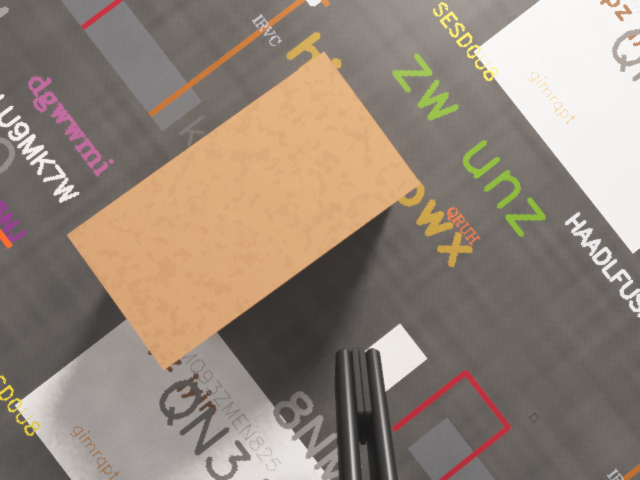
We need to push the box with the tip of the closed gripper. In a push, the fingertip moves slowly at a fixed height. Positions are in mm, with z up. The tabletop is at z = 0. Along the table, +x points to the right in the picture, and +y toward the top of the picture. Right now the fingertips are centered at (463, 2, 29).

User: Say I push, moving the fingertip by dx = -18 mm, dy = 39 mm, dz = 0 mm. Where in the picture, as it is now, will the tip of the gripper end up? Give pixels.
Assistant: (284, 212)

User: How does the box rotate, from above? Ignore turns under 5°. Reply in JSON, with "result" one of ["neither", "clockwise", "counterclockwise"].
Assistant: {"result": "counterclockwise"}
